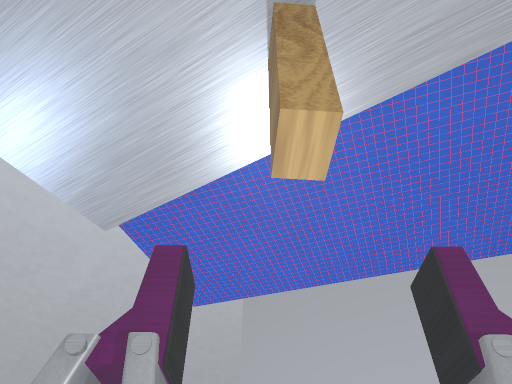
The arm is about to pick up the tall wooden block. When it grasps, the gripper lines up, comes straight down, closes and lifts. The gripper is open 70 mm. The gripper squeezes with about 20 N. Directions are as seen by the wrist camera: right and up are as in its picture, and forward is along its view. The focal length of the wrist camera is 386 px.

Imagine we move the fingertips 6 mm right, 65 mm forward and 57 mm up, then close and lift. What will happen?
It's held firmly, and lifts cleanly.

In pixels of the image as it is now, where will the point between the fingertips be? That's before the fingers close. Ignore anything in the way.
[301, 121]
